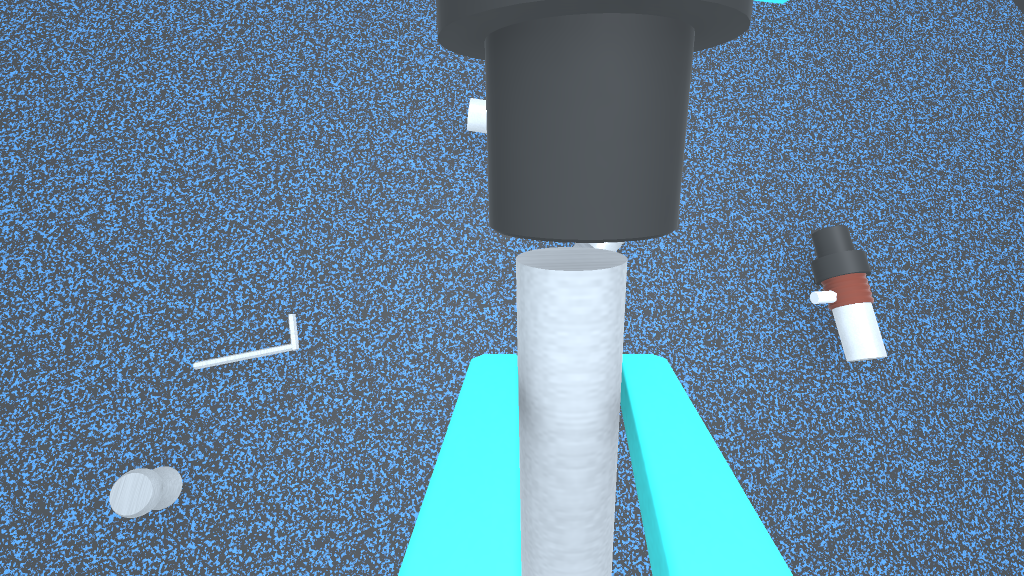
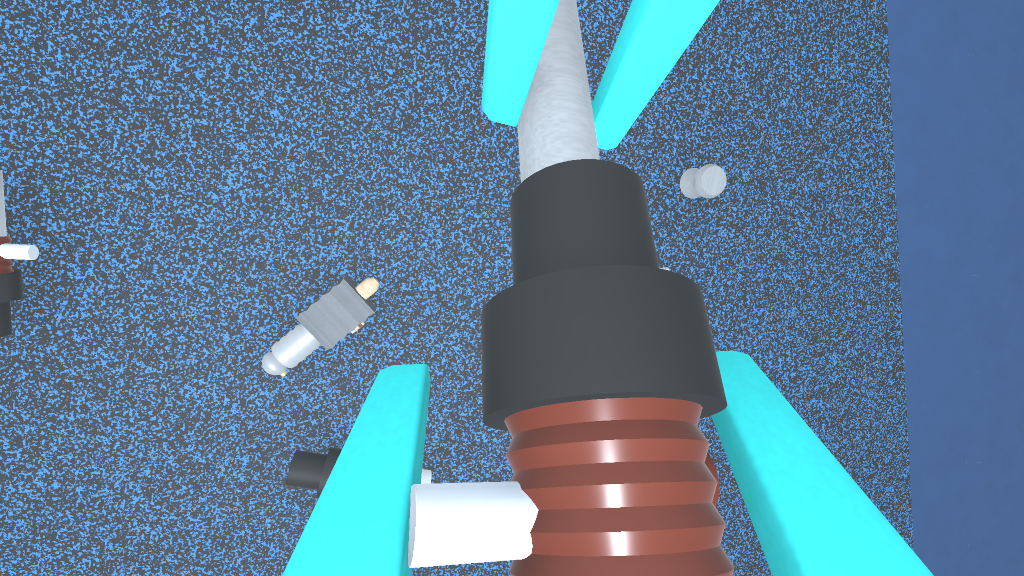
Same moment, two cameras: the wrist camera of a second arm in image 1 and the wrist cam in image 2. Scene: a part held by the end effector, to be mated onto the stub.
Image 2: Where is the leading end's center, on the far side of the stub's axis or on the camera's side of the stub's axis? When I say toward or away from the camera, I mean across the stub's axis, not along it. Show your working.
Image 2: leading end at x=576, y=201, stub at x=562, y=193
Image 1: leading end at x=580, y=226, stub at x=570, y=257
Let g be the gap along the axis, d the offset away from image 2's camera, and s the offset to the right in image 2
s ≈ 1.7 mm
In image 2 it looks 1.2 mm out along the axis: 0.82 g + 0.57 d - 0.01 s = 1.2
In image 1 it looks 0.9 mm across the axis (right is positive): -0.61 d - 0.79 s = 0.9
Solving: g = 4.0 mm, d = -3.7 mm
So: camera's side
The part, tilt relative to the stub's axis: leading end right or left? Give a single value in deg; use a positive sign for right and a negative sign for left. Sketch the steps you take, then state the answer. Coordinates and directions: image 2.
Leading end at x=576, y=201
30 mm back along its center line: x=602, y=438
If it were straight, that would be at x=604, y=439
The difference has a component of 1.2 px left
At about 9.6 px/mm, that's 1.2 / 9.6 = 0.1 mm
Its rear end leans asin(0.1 / 30) = 0° that way
So: 0
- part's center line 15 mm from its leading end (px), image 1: x=586, y=53
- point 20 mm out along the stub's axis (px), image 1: x=574, y=49
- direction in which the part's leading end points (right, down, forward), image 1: [0.01, 0.96, 0.28]
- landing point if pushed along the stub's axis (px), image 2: x=573, y=176
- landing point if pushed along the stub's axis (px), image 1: x=579, y=266
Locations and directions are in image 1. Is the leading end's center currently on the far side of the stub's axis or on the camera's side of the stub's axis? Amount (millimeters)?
camera's side, 3.9 mm
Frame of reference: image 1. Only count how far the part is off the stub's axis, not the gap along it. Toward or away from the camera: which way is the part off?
Toward the camera
